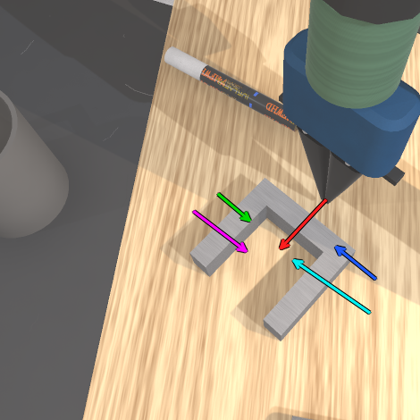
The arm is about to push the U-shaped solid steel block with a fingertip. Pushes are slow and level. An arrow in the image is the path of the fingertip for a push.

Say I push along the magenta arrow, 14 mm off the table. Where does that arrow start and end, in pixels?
From (194, 211) to (245, 250)

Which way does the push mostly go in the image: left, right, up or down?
right

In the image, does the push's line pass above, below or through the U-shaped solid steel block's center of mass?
Below it

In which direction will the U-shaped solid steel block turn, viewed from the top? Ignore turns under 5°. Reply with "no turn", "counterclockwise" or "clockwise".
counterclockwise
